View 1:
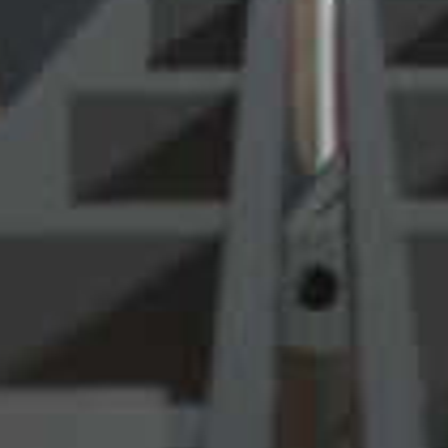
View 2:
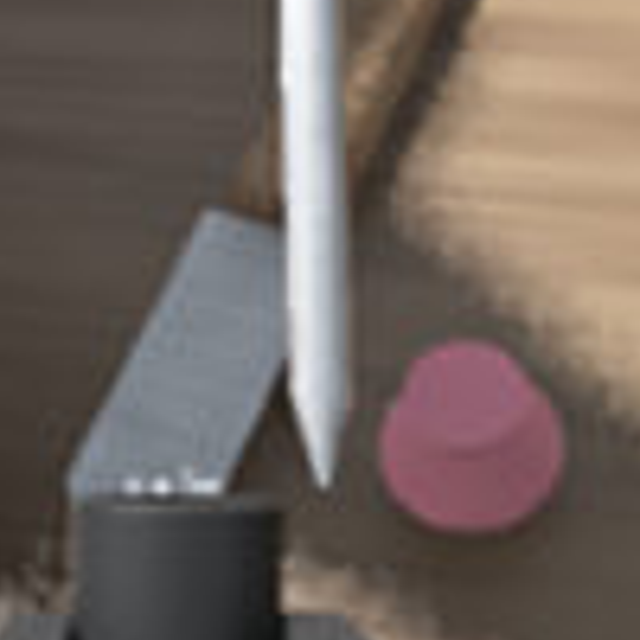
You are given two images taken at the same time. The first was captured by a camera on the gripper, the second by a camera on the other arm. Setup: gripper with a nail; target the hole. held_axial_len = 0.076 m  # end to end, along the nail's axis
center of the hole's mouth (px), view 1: [315, 287]
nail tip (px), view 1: [314, 176]
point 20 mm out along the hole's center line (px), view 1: [312, 184]
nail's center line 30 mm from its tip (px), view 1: [313, 20]
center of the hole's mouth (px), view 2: [179, 499]
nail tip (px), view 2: [325, 485]
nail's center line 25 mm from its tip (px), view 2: [313, 93]
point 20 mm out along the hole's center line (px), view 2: [181, 203]
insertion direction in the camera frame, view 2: [-0.01, 1.00, -0.05]
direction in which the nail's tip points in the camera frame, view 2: [0.03, 1.00, -0.07]
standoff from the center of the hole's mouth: 1 mm
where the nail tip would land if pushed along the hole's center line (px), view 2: [325, 508]
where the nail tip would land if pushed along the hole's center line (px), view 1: [314, 183]

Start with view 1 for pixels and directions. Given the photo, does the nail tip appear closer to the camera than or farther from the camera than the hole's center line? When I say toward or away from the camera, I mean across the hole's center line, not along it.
farther

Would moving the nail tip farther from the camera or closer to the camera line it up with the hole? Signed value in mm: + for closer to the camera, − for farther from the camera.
13

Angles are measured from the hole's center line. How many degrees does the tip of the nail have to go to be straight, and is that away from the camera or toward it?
1.9°, toward the camera

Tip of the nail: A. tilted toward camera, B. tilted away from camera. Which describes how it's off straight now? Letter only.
B

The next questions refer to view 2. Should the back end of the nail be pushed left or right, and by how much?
Right, 1.9°

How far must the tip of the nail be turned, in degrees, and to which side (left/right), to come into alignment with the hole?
1.9 degrees, left

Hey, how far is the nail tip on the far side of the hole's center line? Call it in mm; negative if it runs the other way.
-9
